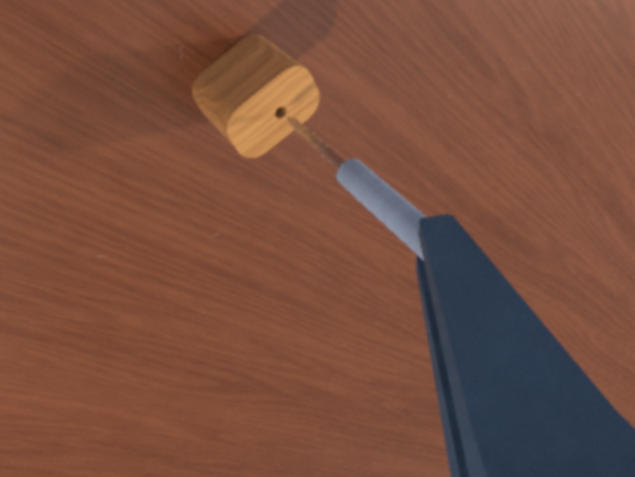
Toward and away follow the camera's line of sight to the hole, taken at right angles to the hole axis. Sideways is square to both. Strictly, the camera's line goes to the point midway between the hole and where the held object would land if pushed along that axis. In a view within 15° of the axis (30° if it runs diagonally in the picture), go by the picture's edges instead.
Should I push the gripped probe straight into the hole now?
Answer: Yes. It's lined up and straight, so slide it straight in.

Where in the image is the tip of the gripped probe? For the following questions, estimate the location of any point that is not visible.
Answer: [287, 117]

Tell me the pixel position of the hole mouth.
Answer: [280, 112]

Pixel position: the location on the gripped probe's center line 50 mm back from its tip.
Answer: [385, 203]

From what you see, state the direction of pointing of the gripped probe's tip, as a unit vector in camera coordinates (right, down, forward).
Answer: [-0.36, -0.60, 0.71]

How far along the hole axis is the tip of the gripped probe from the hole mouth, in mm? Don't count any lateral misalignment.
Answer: 3.5 mm

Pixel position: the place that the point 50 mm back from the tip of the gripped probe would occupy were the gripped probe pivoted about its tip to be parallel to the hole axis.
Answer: [385, 204]

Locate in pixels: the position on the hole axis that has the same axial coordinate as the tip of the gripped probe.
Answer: [286, 117]
